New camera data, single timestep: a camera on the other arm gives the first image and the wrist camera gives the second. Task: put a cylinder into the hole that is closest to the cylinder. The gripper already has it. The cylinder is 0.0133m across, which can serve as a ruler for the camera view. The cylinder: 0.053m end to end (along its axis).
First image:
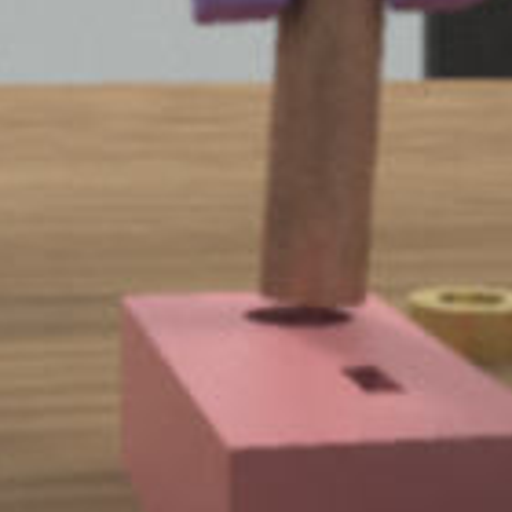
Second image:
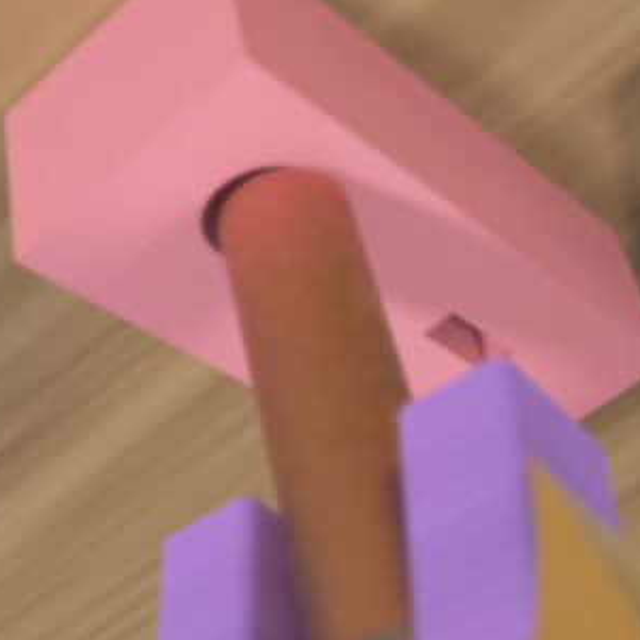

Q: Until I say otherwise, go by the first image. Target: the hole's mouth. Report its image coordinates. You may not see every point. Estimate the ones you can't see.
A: (298, 315)
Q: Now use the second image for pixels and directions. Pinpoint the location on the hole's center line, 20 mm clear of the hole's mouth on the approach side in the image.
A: (302, 369)
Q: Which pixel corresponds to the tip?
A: (285, 222)
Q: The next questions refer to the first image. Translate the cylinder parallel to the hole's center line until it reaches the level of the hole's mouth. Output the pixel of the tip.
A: (312, 315)
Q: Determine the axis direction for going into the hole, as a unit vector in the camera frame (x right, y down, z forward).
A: [-0.01, 0.99, 0.11]
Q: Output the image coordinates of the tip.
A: (312, 299)
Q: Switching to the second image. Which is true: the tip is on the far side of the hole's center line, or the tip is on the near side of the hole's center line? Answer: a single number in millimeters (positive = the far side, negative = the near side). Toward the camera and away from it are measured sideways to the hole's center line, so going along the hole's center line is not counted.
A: -1
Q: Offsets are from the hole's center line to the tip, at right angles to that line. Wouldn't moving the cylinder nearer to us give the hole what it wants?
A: No
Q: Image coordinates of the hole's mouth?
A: (268, 216)
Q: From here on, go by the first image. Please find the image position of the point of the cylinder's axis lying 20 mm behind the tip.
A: (323, 137)
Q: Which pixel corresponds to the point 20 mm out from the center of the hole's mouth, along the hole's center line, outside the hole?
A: (300, 154)
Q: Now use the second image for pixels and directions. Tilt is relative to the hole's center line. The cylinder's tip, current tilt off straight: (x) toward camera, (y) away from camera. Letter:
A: y
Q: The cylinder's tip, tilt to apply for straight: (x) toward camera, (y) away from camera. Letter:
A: x
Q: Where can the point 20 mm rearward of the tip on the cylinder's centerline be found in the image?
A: (323, 363)
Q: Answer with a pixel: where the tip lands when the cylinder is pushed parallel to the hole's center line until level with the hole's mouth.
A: (282, 207)
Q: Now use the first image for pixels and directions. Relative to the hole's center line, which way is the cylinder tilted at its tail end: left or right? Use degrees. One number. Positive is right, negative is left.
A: 3
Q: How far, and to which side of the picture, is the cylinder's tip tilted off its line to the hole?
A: 3° to the left
